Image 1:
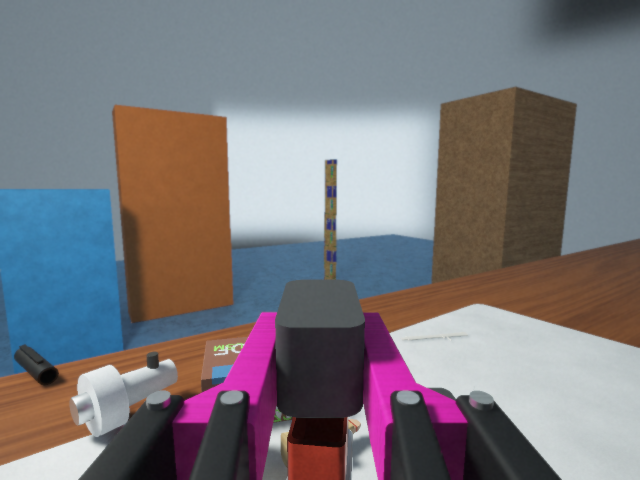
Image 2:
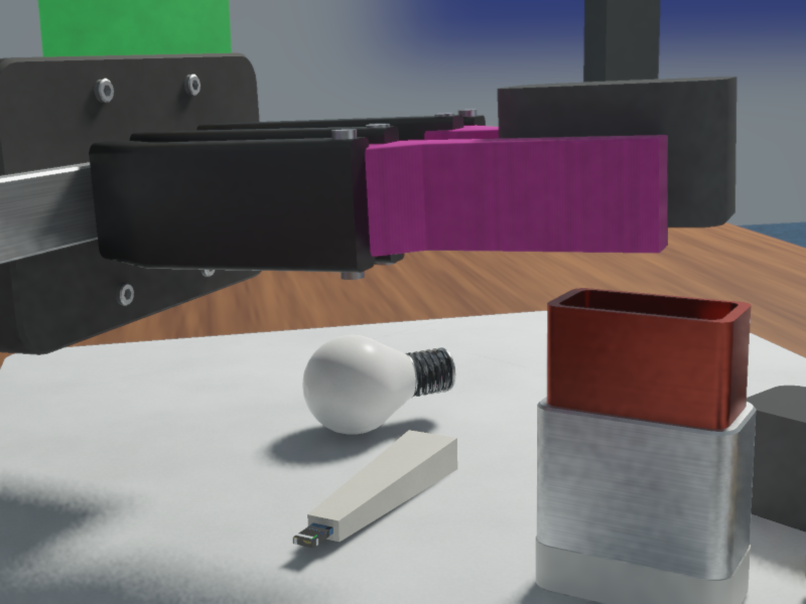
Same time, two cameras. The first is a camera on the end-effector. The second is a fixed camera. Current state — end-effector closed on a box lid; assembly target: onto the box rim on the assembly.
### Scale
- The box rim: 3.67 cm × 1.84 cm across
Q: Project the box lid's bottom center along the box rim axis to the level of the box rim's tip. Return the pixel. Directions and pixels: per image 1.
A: (319, 420)

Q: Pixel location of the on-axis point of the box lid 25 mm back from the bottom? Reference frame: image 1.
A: (320, 302)

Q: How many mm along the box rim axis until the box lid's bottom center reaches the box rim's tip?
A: 16.7 mm

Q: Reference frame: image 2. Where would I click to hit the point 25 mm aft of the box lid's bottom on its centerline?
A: (616, 88)

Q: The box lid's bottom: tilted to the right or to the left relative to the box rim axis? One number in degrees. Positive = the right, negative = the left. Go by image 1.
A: 0.2

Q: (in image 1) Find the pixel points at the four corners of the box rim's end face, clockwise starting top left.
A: (304, 379), (349, 382), (345, 448), (285, 443)

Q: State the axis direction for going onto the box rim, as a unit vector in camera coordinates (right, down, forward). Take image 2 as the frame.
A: [0.02, 0.98, 0.22]

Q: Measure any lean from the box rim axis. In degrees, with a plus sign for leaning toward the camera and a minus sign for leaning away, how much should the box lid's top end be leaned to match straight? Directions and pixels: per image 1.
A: -1.7°

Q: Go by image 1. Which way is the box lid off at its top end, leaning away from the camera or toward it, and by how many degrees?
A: Toward the camera, 1.7°

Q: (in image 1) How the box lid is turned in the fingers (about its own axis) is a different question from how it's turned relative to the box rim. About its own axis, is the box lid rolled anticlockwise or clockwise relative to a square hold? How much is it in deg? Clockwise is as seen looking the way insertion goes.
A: 0.0°

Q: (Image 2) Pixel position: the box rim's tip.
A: (647, 303)

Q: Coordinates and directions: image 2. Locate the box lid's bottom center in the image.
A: (617, 218)

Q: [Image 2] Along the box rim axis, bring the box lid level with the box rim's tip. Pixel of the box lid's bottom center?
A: (615, 301)

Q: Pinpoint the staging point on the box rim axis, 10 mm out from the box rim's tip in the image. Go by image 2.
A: (649, 253)

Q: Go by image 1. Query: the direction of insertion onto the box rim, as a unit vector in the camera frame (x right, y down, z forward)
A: [0.00, 0.99, 0.15]

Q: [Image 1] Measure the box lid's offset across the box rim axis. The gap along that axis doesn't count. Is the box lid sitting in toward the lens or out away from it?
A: in

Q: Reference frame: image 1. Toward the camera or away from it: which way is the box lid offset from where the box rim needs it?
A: Toward

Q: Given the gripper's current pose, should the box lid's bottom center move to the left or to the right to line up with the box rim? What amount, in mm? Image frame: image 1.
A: Right, 0.6 mm

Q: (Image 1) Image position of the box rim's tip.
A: (321, 408)

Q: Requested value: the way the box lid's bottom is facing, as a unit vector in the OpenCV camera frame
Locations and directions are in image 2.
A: [0.05, 0.98, 0.20]

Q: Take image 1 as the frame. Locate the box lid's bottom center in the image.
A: (320, 374)

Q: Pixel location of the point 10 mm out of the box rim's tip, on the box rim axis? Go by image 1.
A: (321, 382)

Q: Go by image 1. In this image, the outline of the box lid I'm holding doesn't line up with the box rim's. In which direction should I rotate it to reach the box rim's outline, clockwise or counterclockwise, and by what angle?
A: Clockwise, 6.6°.

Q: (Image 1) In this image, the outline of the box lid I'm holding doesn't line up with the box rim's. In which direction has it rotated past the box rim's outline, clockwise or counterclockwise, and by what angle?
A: Counterclockwise, 6.6°.
